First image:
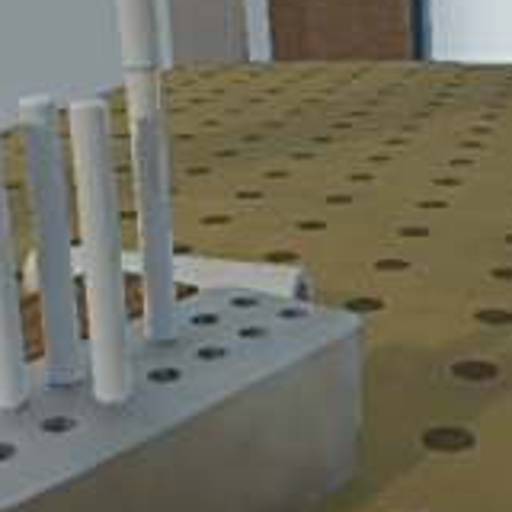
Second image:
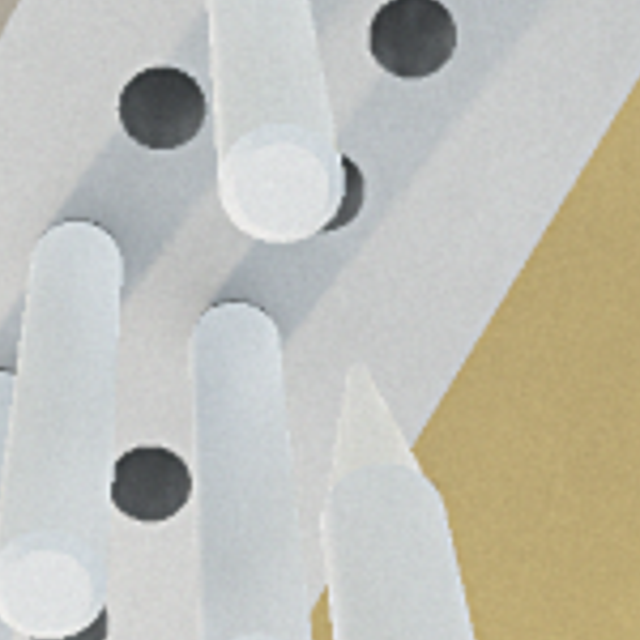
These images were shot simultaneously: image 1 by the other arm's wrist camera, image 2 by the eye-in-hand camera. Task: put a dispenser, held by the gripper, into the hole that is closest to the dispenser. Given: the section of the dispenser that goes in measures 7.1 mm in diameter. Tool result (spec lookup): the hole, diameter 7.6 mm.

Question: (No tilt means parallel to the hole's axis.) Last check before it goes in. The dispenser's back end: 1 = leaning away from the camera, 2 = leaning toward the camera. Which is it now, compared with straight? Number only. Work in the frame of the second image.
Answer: 2

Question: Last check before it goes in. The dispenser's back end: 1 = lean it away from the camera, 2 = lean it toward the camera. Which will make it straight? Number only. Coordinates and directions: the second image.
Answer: 1
